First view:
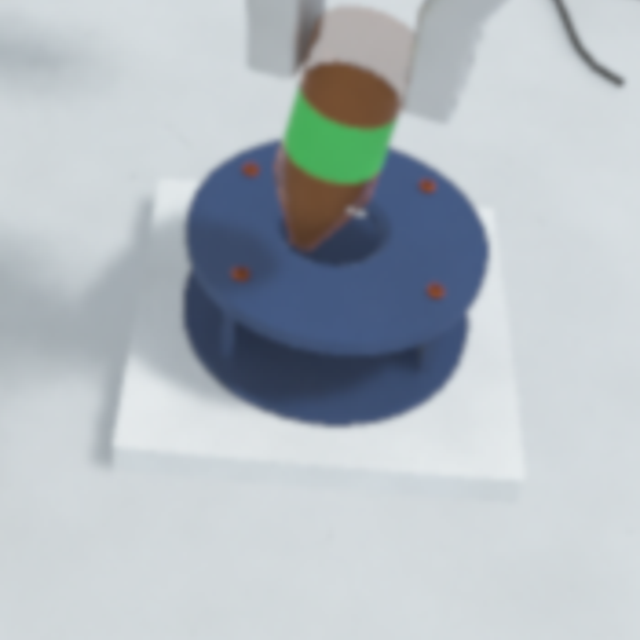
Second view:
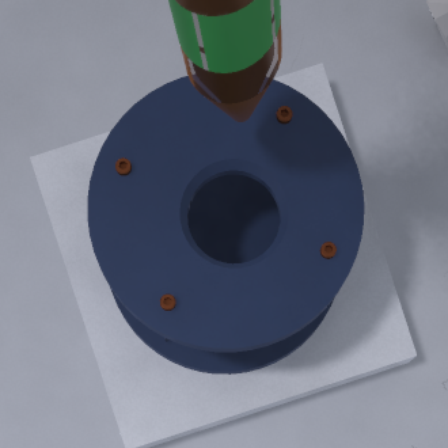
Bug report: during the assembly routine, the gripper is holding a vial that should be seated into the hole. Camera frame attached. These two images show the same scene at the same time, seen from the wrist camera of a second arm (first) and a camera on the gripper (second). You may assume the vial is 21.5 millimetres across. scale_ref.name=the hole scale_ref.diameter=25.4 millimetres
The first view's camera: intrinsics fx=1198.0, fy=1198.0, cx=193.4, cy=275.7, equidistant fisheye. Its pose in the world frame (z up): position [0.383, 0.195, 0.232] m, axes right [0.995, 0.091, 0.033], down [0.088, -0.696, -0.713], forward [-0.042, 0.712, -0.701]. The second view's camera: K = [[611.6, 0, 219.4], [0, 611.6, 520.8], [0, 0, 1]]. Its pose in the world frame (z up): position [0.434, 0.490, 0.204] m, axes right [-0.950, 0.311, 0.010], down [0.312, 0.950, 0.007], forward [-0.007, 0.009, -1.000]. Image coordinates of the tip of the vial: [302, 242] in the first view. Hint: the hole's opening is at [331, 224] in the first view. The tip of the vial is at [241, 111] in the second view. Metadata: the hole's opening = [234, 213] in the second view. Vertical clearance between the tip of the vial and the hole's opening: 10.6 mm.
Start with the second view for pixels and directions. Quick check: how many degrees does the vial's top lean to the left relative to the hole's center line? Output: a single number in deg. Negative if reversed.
8
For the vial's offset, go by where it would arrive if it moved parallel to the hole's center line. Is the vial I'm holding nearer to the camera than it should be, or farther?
It's farther than it should be.
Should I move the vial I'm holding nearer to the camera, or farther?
I should move it nearer.
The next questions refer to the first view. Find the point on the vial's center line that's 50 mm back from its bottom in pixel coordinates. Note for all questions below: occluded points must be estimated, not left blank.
[359, 68]
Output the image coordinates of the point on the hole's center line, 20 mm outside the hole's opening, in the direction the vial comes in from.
[341, 160]
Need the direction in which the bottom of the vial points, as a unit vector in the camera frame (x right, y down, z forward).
[-0.16, 0.67, 0.73]
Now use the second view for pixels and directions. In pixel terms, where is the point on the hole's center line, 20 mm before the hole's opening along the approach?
[237, 171]
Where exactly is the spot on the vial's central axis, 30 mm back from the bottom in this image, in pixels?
[227, 15]
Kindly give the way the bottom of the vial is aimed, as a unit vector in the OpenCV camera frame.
[0.13, -0.01, 0.99]
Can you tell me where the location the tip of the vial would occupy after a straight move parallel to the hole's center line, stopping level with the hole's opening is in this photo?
[239, 137]
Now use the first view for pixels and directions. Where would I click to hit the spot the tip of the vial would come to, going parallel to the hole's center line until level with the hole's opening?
[298, 275]
